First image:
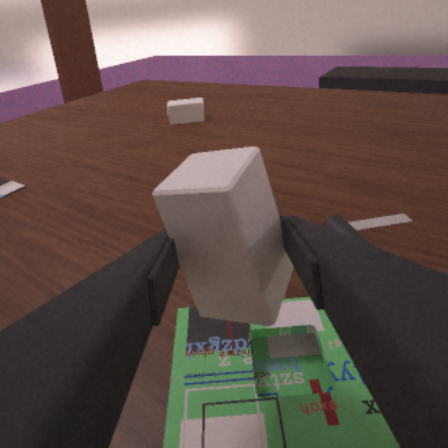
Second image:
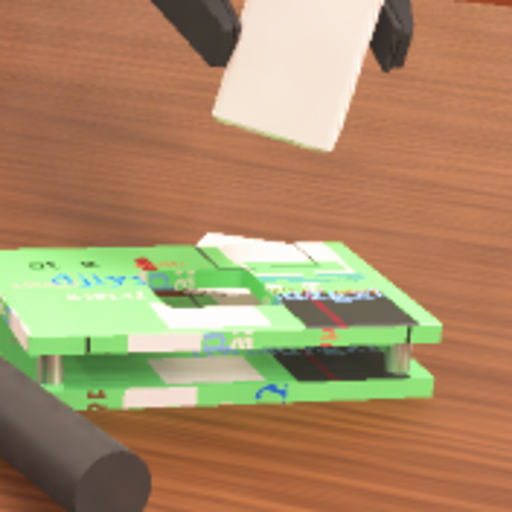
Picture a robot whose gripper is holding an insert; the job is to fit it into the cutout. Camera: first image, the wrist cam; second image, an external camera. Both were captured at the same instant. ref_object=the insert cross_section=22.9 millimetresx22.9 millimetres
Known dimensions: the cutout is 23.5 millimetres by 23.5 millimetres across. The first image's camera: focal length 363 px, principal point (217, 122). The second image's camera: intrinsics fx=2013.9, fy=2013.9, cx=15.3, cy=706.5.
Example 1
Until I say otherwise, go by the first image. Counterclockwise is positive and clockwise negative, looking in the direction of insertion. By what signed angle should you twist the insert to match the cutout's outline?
+25.8°

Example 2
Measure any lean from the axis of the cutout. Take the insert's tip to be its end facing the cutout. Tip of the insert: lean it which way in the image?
Left

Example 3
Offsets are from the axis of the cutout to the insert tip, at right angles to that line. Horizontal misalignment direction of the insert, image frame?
left

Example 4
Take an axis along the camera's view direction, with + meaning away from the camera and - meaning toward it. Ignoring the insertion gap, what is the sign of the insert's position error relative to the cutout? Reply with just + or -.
-

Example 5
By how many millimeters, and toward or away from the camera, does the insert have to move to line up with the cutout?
3.1 mm away from the camera.

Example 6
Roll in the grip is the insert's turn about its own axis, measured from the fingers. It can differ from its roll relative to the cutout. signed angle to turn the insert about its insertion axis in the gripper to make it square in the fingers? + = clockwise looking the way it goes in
-26.0°

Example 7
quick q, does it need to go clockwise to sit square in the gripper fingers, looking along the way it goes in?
no
